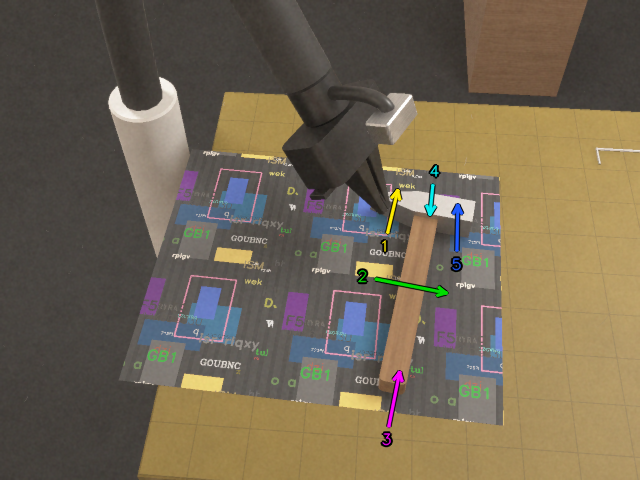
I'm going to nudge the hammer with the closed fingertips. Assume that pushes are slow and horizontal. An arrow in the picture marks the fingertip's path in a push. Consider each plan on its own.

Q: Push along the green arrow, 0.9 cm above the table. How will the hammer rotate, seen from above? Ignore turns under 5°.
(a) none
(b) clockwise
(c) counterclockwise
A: c

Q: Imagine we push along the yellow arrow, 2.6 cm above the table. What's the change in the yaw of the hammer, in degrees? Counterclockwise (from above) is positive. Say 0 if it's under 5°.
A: -24
